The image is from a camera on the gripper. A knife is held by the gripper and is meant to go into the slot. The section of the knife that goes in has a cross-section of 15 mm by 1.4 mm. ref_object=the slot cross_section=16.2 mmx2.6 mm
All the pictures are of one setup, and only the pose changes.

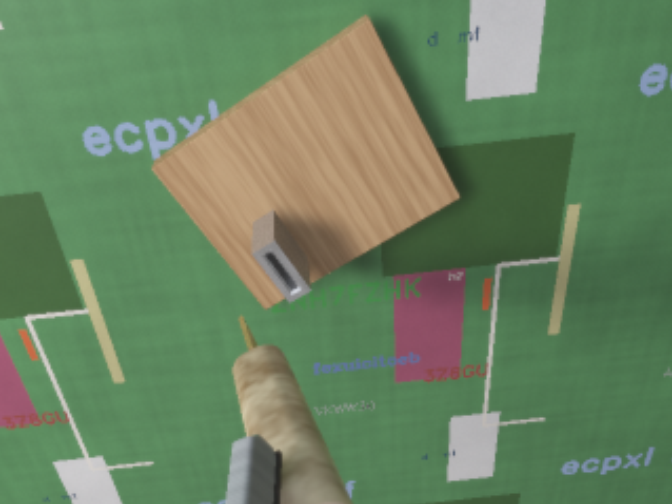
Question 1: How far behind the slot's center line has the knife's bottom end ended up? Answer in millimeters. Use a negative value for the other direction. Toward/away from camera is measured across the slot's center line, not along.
7
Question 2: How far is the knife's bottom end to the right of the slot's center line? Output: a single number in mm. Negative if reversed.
-11
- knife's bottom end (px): (248, 330)
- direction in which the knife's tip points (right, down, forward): [-0.20, -0.35, 0.92]
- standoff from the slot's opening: 23 mm

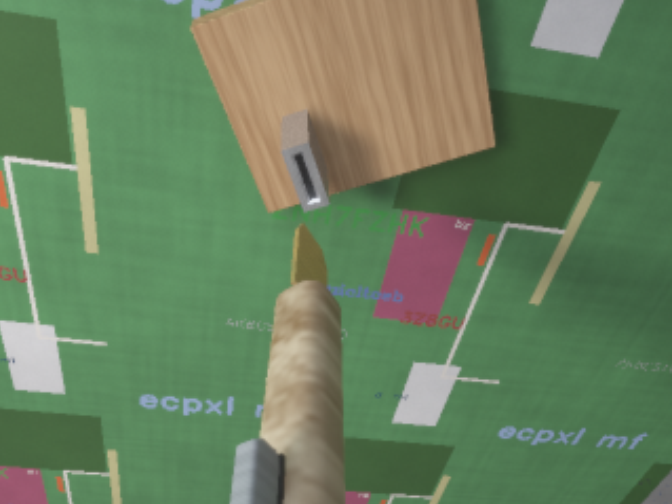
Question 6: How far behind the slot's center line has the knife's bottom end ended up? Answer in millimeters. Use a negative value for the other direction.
4
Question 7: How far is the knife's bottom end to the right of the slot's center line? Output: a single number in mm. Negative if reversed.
1
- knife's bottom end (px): (312, 236)
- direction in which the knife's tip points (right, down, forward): [0.01, -0.62, 0.78]
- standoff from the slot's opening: 27 mm

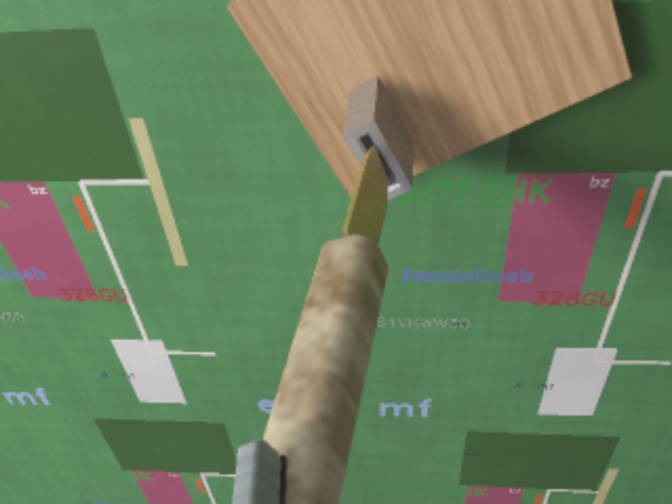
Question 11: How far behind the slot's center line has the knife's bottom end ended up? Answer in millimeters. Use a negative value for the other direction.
0
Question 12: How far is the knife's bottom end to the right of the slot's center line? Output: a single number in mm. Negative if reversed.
0
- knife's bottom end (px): (380, 162)
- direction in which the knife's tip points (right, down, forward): [0.21, -0.78, 0.58]
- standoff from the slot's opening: 0 mm

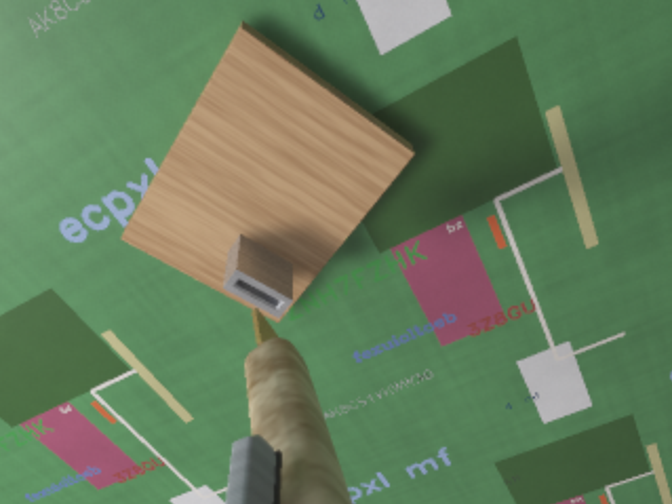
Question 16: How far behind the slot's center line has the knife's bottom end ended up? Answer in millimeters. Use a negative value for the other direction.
-5
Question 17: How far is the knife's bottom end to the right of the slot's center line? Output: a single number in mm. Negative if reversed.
3
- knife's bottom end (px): (265, 320)
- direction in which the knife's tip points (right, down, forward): [-0.15, -0.38, 0.91]
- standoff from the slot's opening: 22 mm

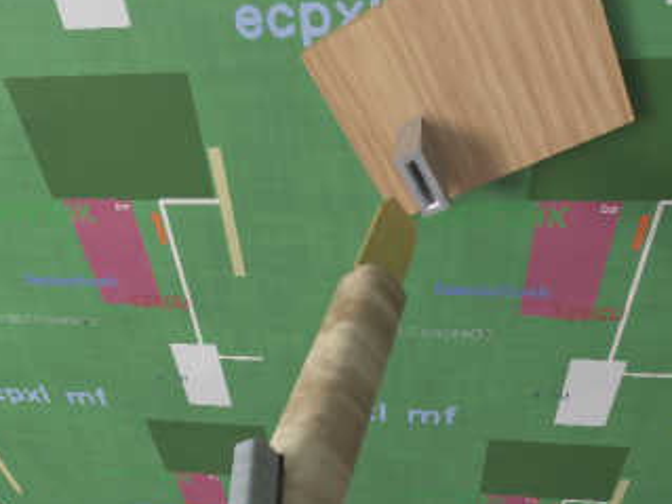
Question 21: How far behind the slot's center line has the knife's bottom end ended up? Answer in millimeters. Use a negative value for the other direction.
-8
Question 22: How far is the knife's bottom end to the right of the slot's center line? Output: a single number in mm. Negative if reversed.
-5
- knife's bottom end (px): (403, 210)
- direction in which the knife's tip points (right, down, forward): [0.28, -0.68, 0.67]
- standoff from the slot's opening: 29 mm

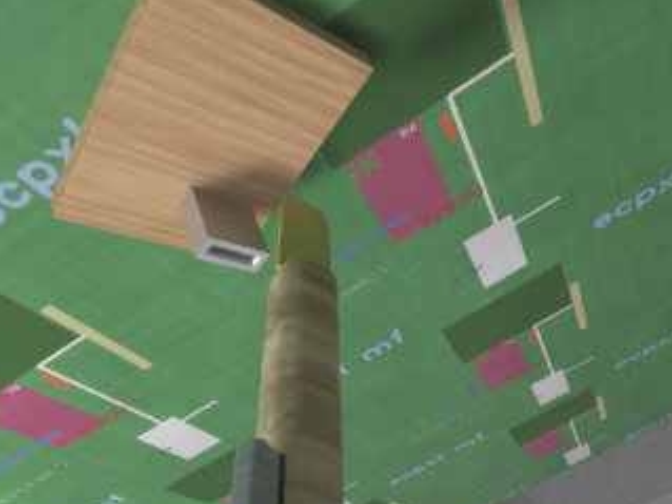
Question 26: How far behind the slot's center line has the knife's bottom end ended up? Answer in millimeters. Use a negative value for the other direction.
-20
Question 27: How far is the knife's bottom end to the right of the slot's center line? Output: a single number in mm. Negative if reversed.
26
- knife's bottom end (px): (305, 202)
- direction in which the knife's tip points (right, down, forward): [0.00, -0.71, 0.71]
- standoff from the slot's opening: 10 mm

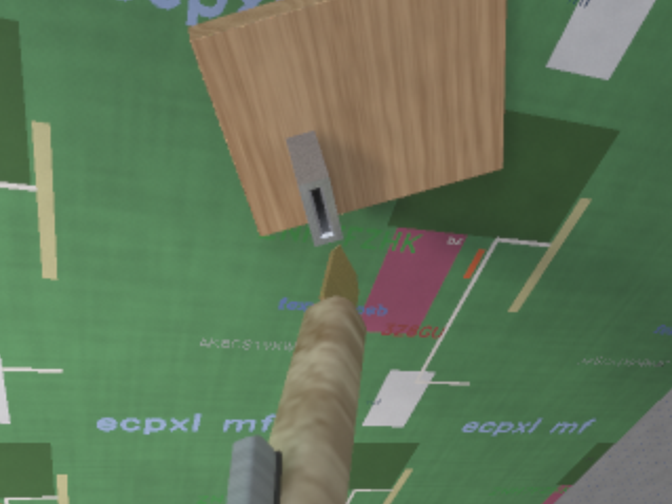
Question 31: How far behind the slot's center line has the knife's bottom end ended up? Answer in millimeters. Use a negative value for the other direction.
14
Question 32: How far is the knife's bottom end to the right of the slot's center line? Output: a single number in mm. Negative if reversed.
3
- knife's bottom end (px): (347, 260)
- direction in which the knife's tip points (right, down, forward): [0.12, -0.56, 0.82]
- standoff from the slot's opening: 7 mm

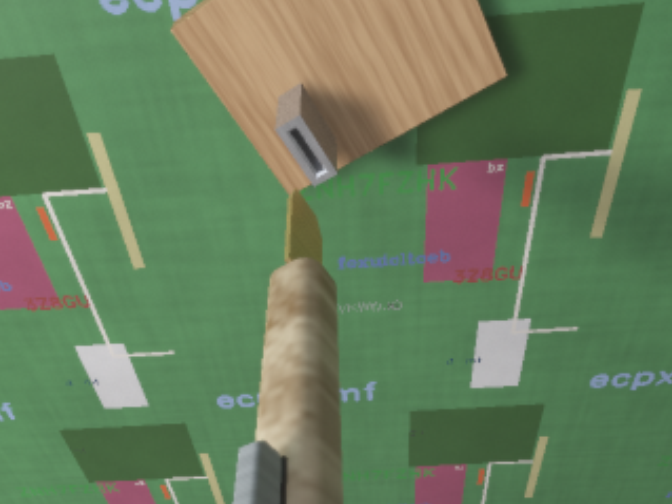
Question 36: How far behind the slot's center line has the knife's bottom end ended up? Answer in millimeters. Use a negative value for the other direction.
0
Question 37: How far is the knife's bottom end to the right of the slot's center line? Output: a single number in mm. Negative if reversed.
0
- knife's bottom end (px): (305, 202)
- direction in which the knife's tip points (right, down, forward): [0.00, -0.71, 0.71]
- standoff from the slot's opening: 30 mm
